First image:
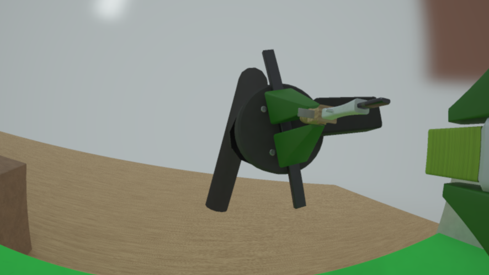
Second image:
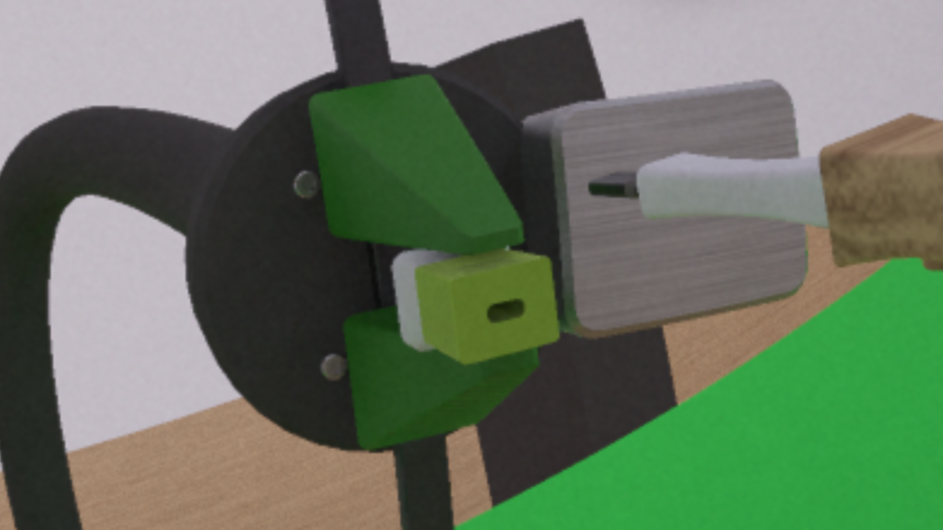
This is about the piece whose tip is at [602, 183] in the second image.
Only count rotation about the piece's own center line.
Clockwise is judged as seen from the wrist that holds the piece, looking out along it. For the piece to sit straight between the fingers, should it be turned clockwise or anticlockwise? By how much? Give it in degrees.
Clockwise, 18°
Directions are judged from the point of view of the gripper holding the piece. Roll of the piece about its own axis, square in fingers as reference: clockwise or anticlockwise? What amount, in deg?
Anticlockwise, 18°
